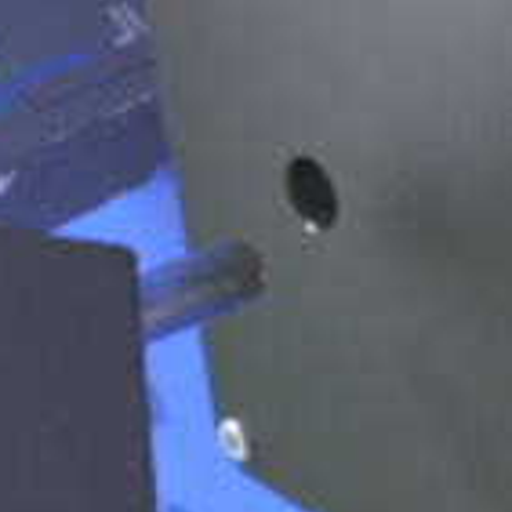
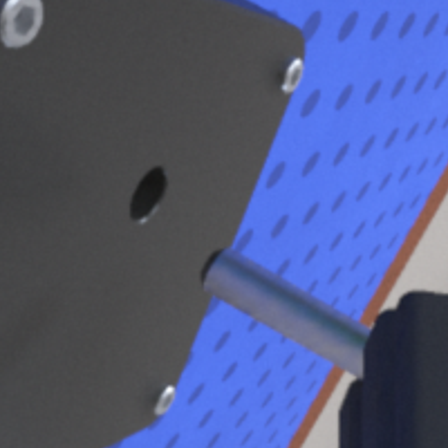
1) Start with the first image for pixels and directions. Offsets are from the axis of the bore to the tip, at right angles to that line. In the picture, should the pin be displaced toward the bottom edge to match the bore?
No
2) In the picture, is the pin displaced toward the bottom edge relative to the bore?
Yes
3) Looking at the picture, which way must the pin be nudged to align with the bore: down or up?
Up
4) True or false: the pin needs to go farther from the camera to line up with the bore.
True
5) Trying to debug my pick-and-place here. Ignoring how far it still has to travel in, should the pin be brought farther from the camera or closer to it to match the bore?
Farther
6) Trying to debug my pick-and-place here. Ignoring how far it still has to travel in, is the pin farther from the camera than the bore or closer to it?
Closer
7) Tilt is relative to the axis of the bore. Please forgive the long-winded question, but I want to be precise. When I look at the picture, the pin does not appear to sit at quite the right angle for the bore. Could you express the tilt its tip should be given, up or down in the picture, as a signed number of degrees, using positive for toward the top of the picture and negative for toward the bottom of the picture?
+2°
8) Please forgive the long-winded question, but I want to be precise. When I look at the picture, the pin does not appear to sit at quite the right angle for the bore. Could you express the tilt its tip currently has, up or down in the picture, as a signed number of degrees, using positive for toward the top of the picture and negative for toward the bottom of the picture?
-2°
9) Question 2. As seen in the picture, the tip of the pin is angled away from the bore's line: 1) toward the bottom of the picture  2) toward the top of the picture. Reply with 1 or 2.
1
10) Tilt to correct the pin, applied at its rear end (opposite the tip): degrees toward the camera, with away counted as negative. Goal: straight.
-6°
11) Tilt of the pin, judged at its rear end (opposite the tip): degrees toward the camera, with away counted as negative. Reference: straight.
6°
